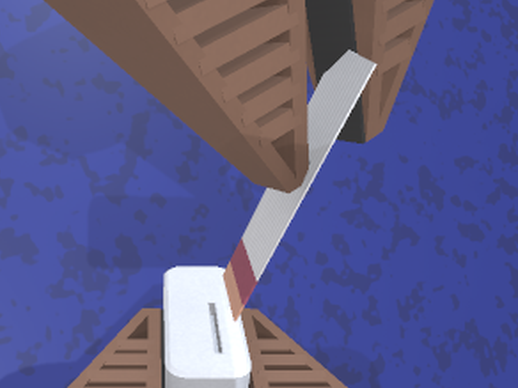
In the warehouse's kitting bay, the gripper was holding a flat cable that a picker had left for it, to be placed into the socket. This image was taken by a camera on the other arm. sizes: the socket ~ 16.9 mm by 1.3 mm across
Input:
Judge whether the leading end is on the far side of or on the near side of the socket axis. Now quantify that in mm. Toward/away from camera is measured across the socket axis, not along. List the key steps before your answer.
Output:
Leading end at [228, 297], socket at [215, 325]
Gap along the axis ≈ 7.5 mm
Pushed straight in, it lands at [226, 325]
Its miss has a component of 1.3 px to the far side
Scale that way ≈ 2.92 px/mm
Offset = 1.3 / 2.92 = 0.4 mm
Answer: Far side, 0.4 mm

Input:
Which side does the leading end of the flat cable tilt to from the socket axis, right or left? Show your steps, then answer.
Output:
Leading end at [228, 297]
30 mm back along its center line: [297, 165]
If it were straight, that would be at [243, 157]
The difference has a component of 55.8 px right
At about 5.85 px/mm, that's 55.8 / 5.85 = 9.5 mm
Its back end leans asin(9.5 / 30) = 18° that way, so its leading end points left
Answer: Left

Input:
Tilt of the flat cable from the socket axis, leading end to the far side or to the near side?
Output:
Near side
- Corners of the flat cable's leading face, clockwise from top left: [222, 276], [224, 276], [235, 321], [233, 320]
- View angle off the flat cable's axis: 60 degrees
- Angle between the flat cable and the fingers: 38 degrees
